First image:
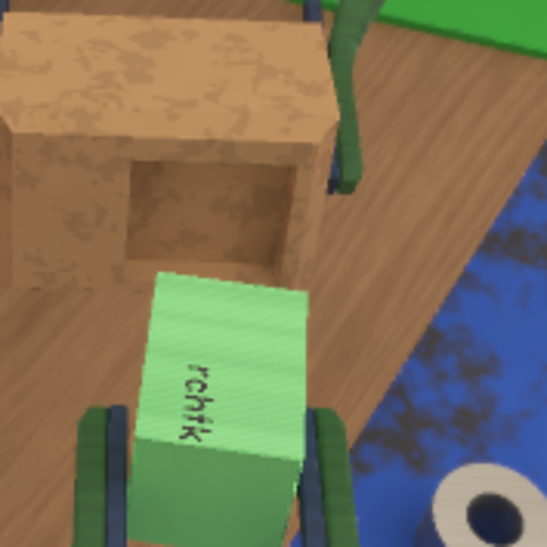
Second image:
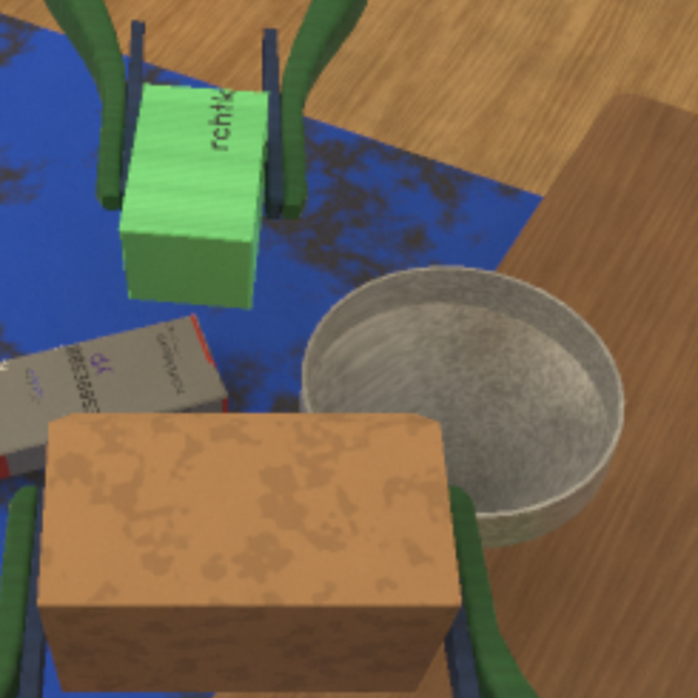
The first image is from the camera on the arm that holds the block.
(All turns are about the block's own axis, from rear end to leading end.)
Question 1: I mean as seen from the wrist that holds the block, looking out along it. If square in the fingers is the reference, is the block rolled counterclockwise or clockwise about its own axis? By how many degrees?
Clockwise, 5 degrees
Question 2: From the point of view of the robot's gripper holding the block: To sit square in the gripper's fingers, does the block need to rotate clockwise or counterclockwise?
Counterclockwise
